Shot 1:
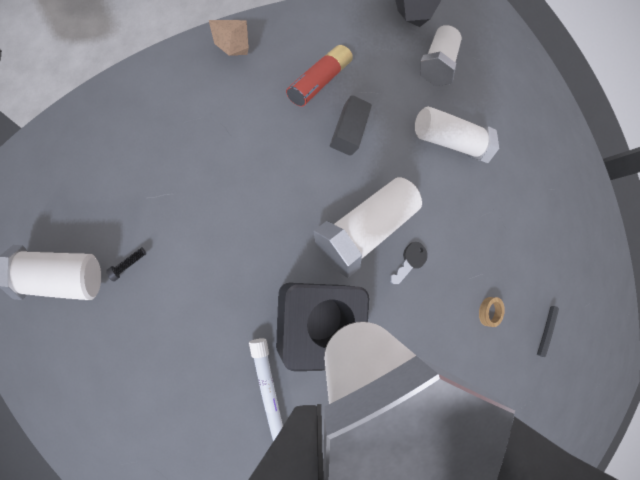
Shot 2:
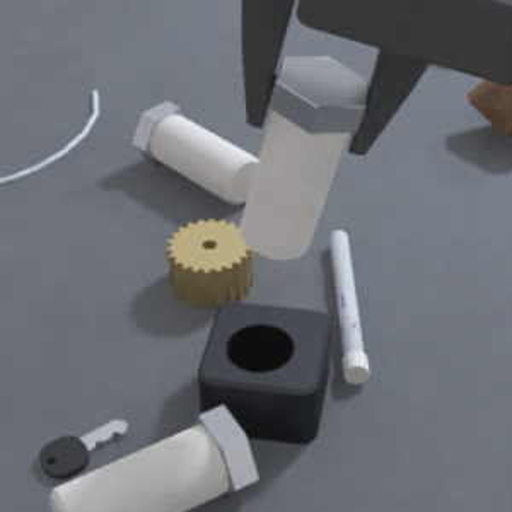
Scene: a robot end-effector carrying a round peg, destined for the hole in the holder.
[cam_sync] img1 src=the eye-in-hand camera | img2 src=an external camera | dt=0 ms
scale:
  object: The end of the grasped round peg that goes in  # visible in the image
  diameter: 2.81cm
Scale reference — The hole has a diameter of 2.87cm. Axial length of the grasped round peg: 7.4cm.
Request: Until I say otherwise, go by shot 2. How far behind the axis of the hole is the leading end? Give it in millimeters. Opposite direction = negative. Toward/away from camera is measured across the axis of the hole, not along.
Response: 2
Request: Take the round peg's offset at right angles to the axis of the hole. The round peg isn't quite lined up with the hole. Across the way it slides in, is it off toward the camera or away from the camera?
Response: away
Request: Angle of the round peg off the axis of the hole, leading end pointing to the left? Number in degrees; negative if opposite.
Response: 15
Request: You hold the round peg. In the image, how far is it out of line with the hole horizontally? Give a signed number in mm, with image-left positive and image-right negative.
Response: -7 mm
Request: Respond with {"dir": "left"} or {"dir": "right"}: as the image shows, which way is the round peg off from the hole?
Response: {"dir": "right"}
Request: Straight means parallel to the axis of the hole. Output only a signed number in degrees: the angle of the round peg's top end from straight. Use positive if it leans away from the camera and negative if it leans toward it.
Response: -2
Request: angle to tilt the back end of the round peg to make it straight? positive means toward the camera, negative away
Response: -2°
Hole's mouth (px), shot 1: (331, 324)
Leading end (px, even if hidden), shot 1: (360, 356)
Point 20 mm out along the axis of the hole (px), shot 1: (343, 330)
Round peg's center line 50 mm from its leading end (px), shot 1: (391, 414)
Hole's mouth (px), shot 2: (260, 347)
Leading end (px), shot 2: (273, 239)
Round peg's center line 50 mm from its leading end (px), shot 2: (306, 135)
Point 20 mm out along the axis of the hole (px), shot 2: (258, 312)
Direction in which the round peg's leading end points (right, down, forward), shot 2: [-0.24, 0.77, 0.60]
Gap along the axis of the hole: 56 mm
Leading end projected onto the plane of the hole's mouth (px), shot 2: (275, 343)
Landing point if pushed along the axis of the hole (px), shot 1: (321, 330)
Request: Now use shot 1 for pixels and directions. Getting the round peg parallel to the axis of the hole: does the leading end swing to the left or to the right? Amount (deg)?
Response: Left, 15°
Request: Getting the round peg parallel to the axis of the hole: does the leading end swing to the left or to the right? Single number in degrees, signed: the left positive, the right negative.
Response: 15
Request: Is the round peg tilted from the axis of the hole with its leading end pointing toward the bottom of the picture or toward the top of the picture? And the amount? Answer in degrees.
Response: Up, 1°
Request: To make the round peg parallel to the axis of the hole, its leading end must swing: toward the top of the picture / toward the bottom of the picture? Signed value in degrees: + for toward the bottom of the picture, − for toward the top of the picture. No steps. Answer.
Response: 1
